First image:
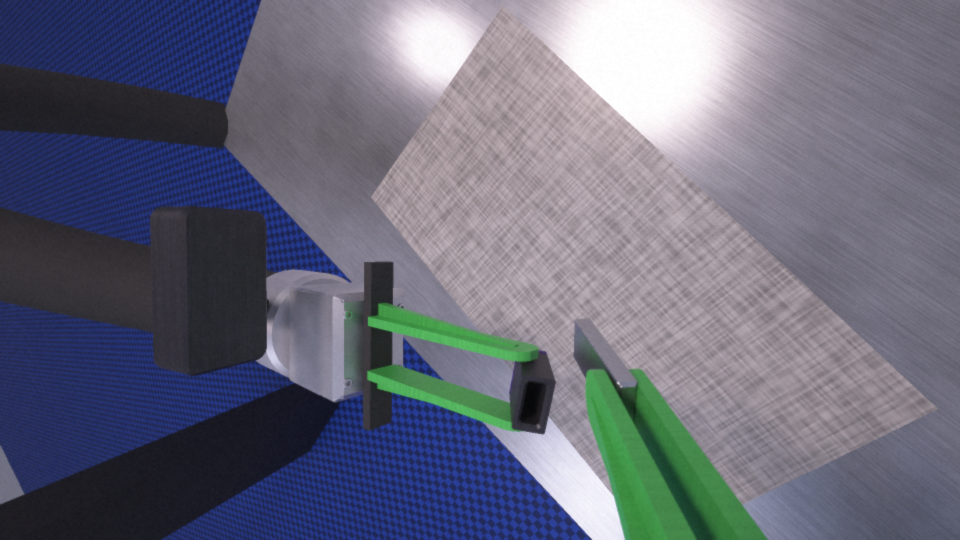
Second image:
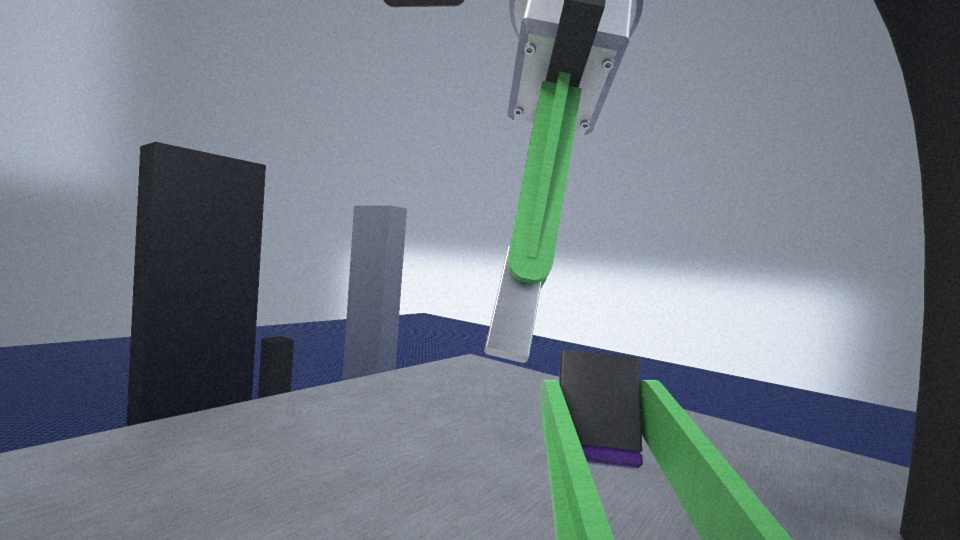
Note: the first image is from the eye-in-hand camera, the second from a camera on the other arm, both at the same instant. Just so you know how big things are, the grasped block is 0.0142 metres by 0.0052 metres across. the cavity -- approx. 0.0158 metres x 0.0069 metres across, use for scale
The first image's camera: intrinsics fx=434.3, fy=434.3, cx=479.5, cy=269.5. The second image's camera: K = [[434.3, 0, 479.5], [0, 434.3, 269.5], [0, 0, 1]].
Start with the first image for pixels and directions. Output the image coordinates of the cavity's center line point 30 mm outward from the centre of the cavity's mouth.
(543, 457)
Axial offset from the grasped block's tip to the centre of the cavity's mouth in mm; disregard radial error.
0.9 mm
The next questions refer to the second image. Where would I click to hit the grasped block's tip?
(505, 357)
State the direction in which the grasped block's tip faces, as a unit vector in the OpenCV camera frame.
[-0.22, 0.85, -0.49]
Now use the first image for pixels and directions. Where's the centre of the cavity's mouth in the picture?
(533, 405)
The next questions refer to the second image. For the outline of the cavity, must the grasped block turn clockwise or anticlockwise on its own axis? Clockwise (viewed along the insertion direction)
Clockwise
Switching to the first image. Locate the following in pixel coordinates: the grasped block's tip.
(581, 337)
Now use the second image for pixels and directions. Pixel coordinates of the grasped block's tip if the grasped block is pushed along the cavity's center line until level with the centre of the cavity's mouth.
(505, 359)
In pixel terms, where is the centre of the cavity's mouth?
(597, 358)
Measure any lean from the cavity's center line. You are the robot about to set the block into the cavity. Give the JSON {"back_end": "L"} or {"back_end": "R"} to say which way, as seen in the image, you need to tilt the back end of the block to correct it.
{"back_end": "L"}
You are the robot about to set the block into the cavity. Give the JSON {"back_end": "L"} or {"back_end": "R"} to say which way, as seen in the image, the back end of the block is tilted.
{"back_end": "R"}
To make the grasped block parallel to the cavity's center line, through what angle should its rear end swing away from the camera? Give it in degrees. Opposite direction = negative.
-6
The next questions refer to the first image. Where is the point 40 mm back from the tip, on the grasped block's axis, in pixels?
(626, 407)
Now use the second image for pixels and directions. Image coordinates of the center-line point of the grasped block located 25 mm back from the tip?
(519, 289)
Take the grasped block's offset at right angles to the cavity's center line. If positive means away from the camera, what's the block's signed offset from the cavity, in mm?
+11.2 mm
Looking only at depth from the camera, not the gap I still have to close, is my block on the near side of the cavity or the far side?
It's on the far side.
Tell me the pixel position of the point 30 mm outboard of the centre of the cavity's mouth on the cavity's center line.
(598, 264)
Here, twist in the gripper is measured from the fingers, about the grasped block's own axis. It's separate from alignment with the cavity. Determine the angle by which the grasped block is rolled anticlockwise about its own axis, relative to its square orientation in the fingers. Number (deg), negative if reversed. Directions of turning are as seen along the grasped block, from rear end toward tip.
0
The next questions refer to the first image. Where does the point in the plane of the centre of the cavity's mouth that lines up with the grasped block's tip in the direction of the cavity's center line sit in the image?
(580, 336)
